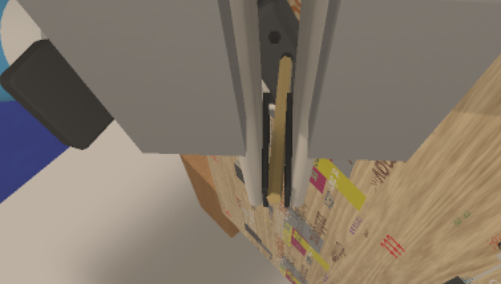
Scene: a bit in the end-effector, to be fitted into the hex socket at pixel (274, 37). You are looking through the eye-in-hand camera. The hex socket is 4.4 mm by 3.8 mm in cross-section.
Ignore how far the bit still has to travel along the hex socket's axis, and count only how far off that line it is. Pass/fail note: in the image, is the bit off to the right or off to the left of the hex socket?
Off to the right
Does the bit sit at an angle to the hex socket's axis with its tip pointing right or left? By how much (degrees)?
right, 3°
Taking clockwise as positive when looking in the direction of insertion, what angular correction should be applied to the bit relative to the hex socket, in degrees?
-16°
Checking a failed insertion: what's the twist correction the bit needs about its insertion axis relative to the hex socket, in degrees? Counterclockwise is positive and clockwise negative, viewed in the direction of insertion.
16°
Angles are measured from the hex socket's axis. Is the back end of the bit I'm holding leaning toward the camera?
No.
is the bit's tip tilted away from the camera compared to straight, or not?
no
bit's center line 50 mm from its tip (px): (275, 176)
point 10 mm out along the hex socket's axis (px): (274, 53)
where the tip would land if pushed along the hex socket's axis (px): (286, 33)
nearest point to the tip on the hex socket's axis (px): (274, 65)
